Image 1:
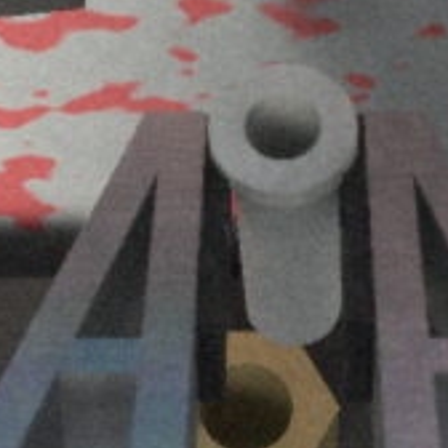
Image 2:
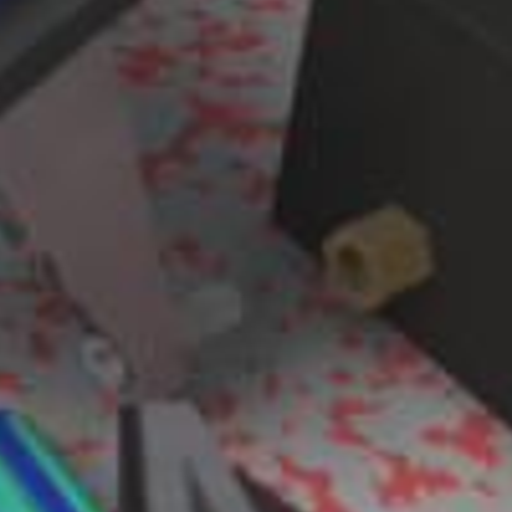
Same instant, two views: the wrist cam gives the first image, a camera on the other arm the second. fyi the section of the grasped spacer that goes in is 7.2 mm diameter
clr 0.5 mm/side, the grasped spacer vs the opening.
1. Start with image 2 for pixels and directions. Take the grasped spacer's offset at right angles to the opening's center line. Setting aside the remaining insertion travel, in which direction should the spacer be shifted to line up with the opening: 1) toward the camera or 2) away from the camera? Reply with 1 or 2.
1
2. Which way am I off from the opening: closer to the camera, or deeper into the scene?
Deeper into the scene.
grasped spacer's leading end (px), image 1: (293, 302)
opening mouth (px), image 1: (246, 407)
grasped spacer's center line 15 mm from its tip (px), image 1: (287, 211)
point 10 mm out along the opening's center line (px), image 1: (244, 367)
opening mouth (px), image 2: (353, 269)
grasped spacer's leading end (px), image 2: (229, 300)
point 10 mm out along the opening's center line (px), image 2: (310, 287)
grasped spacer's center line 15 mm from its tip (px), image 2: (161, 335)
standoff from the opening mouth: 25 mm
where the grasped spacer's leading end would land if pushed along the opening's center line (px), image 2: (338, 255)
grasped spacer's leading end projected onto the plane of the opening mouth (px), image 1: (292, 409)
